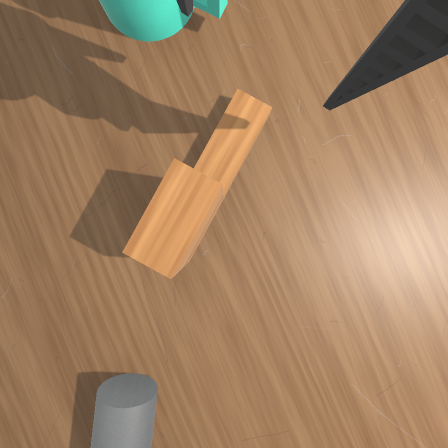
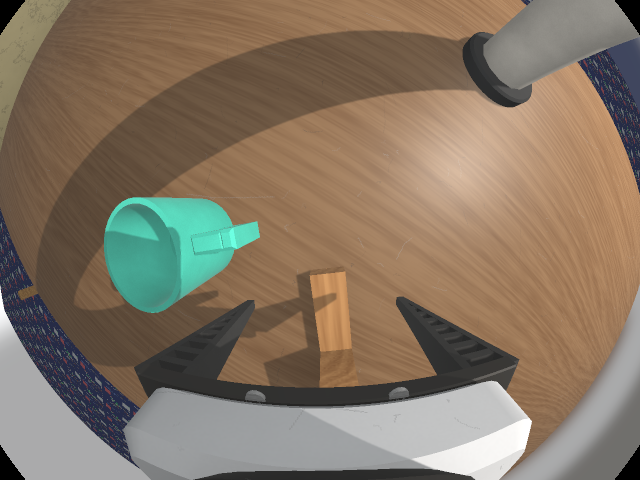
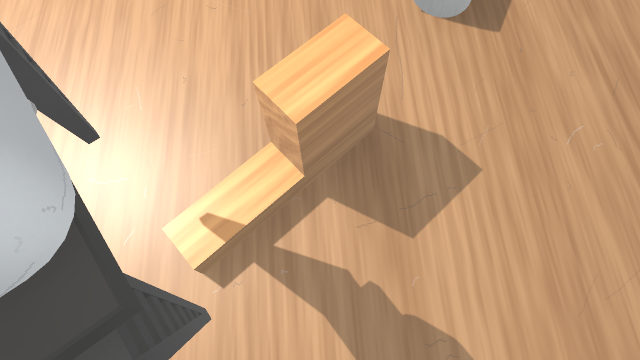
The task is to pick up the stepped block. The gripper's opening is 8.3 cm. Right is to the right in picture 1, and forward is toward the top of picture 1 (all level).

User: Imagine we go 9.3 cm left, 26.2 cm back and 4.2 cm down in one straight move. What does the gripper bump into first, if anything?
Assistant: Nothing
